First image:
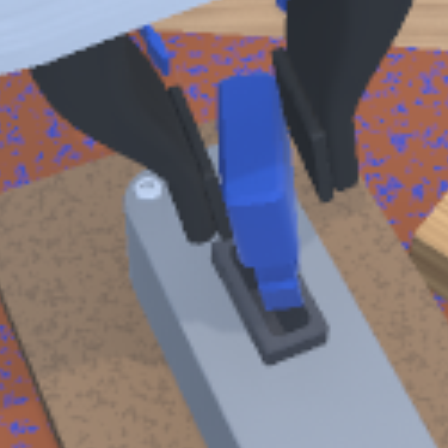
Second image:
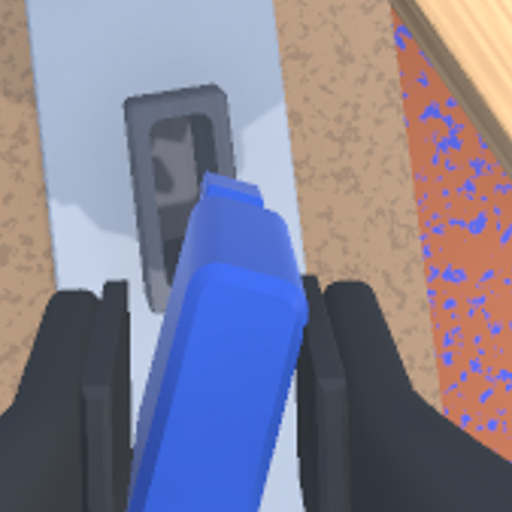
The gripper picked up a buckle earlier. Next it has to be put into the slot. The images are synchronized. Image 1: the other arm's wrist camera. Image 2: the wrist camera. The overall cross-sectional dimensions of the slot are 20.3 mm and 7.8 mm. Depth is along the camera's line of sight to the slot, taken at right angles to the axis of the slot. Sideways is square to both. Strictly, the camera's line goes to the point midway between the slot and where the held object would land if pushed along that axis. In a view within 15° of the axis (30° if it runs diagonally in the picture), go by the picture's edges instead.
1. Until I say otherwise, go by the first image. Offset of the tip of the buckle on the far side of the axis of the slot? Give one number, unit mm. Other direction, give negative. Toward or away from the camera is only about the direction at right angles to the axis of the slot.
-2
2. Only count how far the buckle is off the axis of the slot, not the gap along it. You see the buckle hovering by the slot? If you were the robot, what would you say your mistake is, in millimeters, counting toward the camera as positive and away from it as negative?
+2 mm
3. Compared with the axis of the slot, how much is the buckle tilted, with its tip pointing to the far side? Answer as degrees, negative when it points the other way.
4
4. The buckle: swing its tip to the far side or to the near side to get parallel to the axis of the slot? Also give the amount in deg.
Near side, 4°
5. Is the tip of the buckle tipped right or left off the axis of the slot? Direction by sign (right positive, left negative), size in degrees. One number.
10
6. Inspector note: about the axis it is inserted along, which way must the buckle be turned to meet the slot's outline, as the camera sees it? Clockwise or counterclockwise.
counterclockwise
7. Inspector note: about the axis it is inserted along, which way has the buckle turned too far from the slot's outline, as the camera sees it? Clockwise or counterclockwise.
clockwise
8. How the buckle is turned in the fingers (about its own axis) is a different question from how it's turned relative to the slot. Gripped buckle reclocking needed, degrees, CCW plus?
+17°
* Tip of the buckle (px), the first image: (281, 263)
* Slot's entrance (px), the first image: (269, 284)
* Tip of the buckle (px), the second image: (212, 254)
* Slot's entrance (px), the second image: (189, 201)
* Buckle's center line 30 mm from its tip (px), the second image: (214, 380)
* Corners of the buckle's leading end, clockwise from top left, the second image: (204, 170), (259, 185), (219, 339), (164, 323)
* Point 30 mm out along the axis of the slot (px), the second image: (245, 293)
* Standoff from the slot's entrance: 11 mm
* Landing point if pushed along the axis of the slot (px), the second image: (195, 224)
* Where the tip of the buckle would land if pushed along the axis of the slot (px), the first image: (277, 296)
